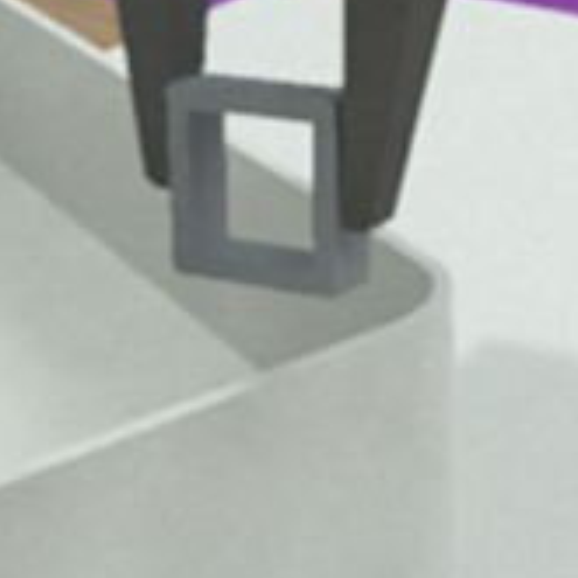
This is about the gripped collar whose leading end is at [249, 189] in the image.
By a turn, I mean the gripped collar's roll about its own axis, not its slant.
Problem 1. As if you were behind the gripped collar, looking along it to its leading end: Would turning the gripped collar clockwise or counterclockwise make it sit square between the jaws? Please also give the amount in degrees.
counterclockwise, 3.4°
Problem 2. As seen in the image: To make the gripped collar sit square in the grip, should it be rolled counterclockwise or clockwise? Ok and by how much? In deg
clockwise, 3.4°
